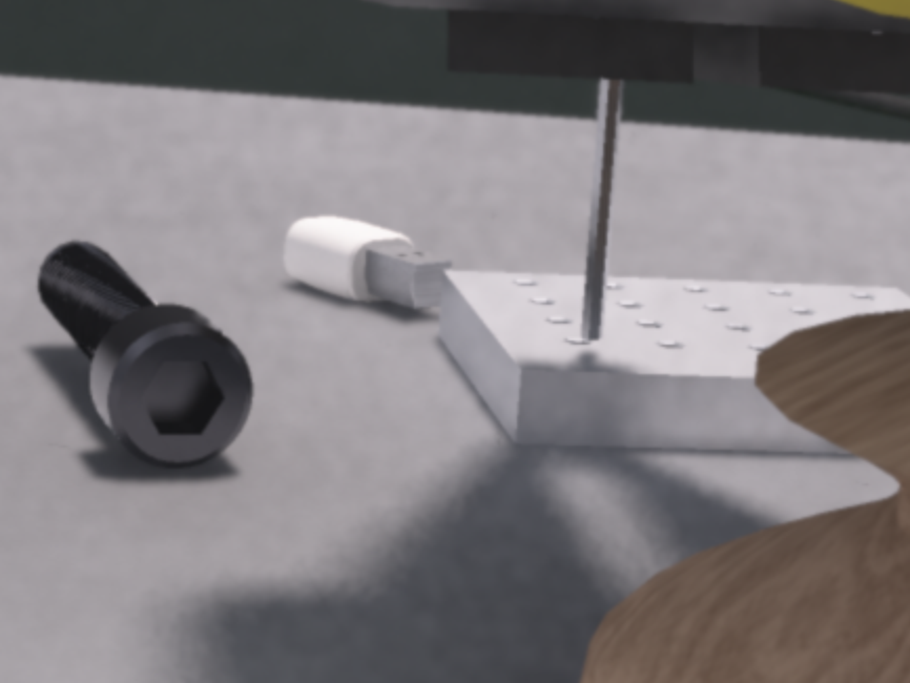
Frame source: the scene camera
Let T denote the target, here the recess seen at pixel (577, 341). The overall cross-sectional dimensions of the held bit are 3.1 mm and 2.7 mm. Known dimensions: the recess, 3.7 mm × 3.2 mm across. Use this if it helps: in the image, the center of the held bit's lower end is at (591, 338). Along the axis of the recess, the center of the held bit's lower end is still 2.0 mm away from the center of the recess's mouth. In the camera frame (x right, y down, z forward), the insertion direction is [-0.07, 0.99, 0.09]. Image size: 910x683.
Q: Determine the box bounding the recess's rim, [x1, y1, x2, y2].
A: [565, 338, 590, 344]

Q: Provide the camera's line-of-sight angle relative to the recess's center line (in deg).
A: 77.4 deg

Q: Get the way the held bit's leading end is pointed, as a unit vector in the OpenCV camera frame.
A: [-0.07, 0.99, 0.09]

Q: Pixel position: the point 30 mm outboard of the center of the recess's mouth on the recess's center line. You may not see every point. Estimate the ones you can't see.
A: (594, 127)

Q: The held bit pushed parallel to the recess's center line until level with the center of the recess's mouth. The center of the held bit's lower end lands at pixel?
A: (590, 352)

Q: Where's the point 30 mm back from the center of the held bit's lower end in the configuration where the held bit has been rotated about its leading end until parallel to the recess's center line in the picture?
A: (608, 121)

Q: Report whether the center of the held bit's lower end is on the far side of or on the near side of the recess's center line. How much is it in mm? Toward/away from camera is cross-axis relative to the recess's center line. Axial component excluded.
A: near side, 6 mm

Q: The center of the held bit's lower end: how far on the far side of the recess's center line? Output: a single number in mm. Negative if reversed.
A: -6

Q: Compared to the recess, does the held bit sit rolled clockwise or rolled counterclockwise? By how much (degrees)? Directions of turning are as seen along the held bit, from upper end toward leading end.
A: Unclear from this view: probably between 37.0 deg clockwise and 6.0 deg counterclockwise. I'd look again from closer, or from another side.

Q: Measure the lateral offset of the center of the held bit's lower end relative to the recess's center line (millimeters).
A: 7 mm

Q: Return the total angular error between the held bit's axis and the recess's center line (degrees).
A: 0.0 deg
